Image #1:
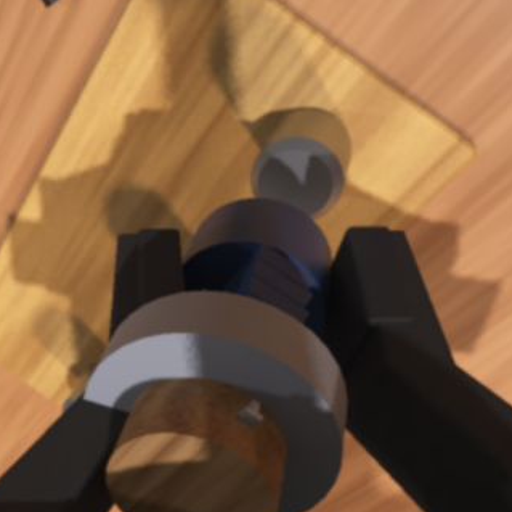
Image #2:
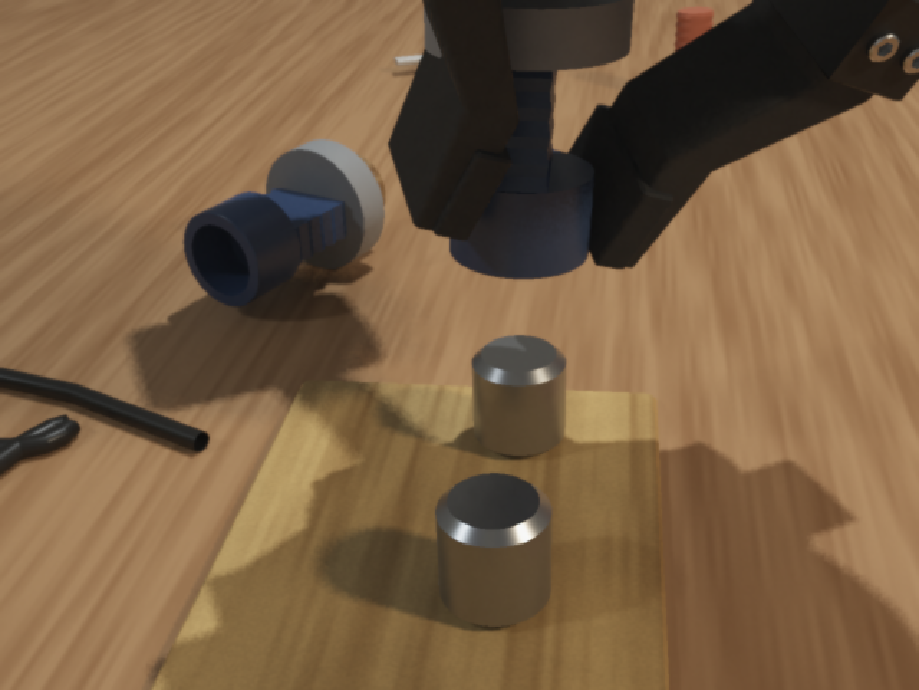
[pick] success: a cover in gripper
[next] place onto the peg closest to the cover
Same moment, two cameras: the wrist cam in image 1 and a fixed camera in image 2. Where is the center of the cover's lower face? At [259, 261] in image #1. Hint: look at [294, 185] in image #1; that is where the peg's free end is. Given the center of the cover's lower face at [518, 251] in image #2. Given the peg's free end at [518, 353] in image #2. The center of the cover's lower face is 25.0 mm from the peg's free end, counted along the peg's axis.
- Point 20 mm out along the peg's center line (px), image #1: [277, 229]
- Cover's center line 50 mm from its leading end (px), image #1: [202, 448]
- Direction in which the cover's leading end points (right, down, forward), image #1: [0.32, -0.57, 0.76]
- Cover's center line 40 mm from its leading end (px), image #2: [527, 37]
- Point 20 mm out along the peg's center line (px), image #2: [518, 264]
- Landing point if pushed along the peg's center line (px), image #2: [519, 365]
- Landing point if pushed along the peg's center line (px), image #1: [282, 203]

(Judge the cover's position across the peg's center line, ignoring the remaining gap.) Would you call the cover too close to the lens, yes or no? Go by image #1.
No

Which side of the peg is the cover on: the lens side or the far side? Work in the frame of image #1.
the far side

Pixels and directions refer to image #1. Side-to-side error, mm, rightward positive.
-1.0 mm

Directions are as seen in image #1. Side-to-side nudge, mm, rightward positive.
1.0 mm

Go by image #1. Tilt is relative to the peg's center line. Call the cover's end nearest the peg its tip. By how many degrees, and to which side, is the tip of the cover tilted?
2.6° to the left

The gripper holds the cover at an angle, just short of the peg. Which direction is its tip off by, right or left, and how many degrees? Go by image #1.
Left, 2.6 degrees
